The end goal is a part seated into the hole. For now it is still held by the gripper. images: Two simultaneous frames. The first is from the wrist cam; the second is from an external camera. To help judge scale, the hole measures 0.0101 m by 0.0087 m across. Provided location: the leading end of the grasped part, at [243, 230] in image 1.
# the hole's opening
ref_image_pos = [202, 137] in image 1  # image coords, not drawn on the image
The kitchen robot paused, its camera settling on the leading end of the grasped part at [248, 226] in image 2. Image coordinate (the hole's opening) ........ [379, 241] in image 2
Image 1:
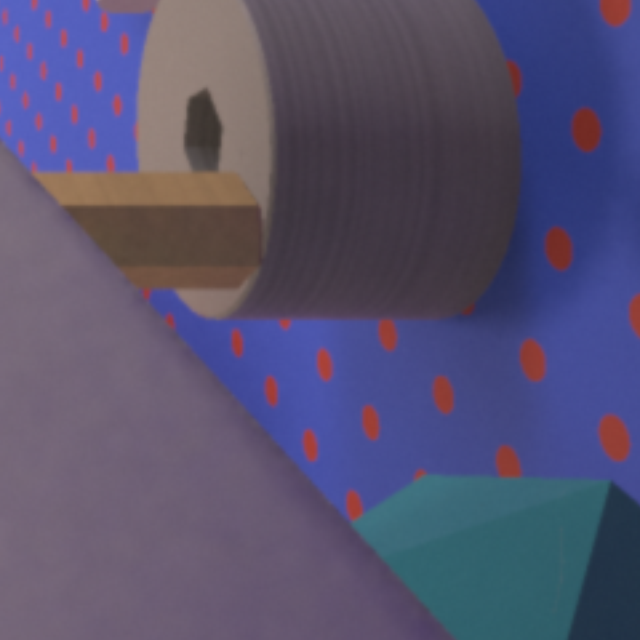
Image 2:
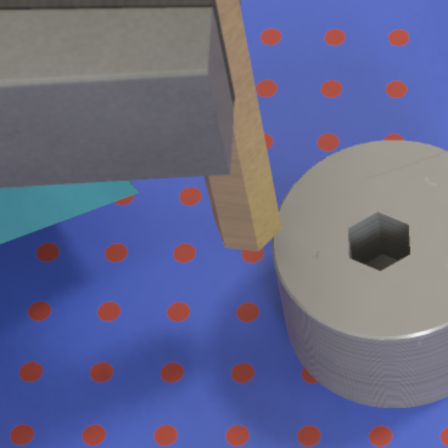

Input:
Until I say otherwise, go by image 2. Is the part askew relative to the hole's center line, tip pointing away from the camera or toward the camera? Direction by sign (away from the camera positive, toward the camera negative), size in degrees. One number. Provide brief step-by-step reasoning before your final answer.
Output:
If it were straight, the part would be seen about 33° from end-on
It's seen about 33° from end-on
Its tail end leans 33 - 33 = 0°
Answer: 0
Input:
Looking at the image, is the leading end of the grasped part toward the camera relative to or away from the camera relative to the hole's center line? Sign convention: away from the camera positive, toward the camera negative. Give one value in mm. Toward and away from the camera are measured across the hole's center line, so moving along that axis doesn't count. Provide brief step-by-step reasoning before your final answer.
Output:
Image 2: tip at [248, 226], hole at [379, 241]
Image 1: tip at [243, 230], hole at [202, 137]
Let g be the gap along the axis, d the offset away from image 2's camera, and s the offset to the right in image 2
s ≈ -17.9 mm
In image 2 it looks 4.0 mm out along the axis: 0.53 g + 0.84 d + 0.05 s = 4.0
In image 1 it looks -2.9 mm out along the axis: 0.93 g + 0.08 d + 0.35 s = -2.9
Solving: g = 3.3 mm, d = 3.7 mm
Answer: 3.7
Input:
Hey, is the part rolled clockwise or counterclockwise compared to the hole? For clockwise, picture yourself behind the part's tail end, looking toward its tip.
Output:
counterclockwise
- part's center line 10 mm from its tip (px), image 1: [123, 230]
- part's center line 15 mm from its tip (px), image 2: [236, 167]
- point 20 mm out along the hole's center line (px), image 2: [370, 162]
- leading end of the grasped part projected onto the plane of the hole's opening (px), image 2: [251, 239]
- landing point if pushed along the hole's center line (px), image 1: [282, 230]
